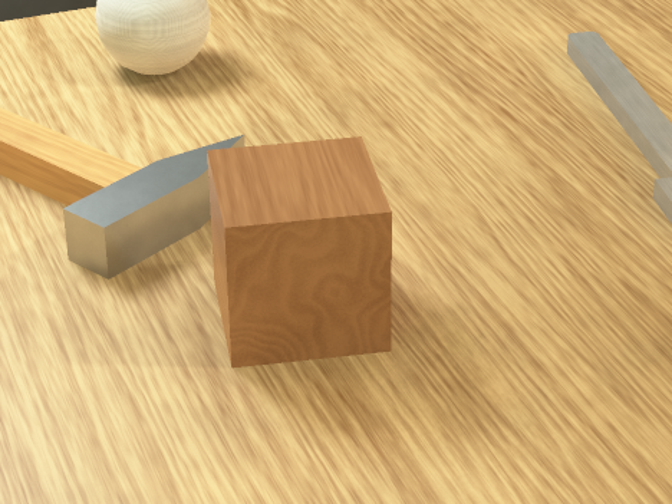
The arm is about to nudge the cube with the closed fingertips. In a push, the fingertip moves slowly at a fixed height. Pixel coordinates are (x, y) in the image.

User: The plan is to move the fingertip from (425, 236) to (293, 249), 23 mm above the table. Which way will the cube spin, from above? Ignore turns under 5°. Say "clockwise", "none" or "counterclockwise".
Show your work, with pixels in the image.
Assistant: In the image, it goes mostly left.
The center of mass is at (298, 249). Projected to the push's height, it's at (298, 269).
The push's line passes above the center of mass.
Pushing left, above the center of mass, turns it counterclockwise.
Answer: counterclockwise
